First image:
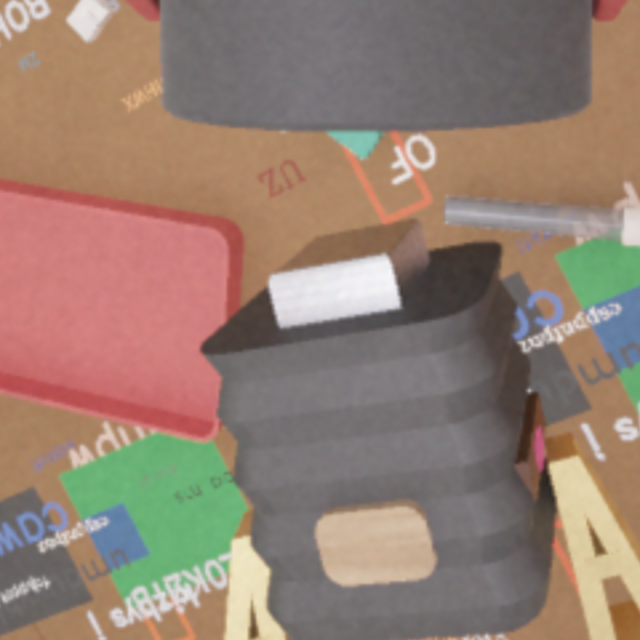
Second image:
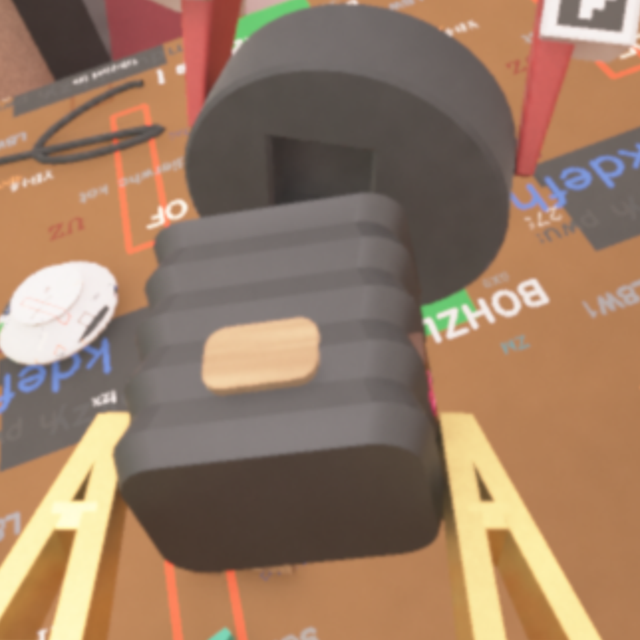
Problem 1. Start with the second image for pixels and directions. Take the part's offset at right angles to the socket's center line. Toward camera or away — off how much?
3.9 mm toward the camera.

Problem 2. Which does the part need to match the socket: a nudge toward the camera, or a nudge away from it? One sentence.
It needs a nudge away from the camera.

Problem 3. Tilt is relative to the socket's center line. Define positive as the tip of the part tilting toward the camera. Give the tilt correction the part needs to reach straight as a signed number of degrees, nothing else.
4

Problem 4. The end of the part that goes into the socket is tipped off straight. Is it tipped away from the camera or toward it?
away

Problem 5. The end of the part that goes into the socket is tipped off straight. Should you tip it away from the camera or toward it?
toward

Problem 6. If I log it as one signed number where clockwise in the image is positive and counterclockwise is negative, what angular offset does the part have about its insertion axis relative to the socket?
-11°

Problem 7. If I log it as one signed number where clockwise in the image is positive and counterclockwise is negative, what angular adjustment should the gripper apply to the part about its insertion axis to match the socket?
11°

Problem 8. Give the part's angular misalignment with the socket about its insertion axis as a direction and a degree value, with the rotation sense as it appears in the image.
anticlockwise 11 deg

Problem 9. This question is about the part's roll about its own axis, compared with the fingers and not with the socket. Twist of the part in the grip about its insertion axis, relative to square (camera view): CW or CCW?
CCW

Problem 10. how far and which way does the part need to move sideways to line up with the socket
1.6 mm right

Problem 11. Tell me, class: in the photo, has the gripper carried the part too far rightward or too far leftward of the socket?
It has carried it too far leftward.

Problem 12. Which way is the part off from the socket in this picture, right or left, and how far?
Left, 1.6 mm

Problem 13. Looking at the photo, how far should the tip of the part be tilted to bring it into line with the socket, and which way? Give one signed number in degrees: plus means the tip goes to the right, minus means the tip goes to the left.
13°

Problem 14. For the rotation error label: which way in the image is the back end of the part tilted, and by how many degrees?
Right, 13°

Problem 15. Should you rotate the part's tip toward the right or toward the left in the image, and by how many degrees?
Toward the right, 13°
